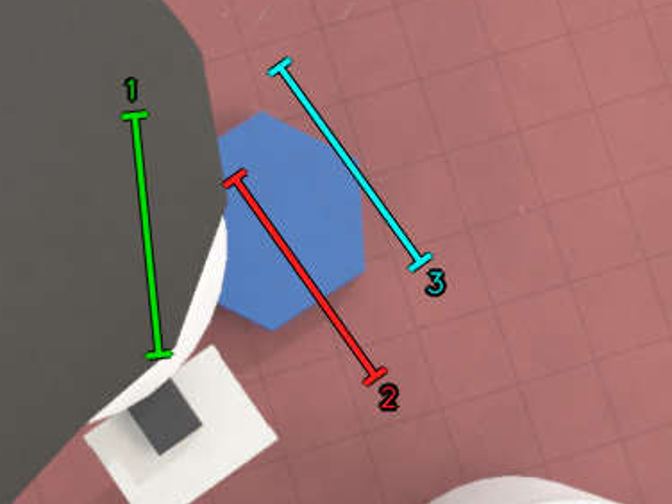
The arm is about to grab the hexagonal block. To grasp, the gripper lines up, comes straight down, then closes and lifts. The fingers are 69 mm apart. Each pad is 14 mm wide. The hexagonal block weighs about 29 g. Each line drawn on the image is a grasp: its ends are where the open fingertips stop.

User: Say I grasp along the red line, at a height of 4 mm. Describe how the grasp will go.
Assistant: A finger hits the hexagonal block on the way in.
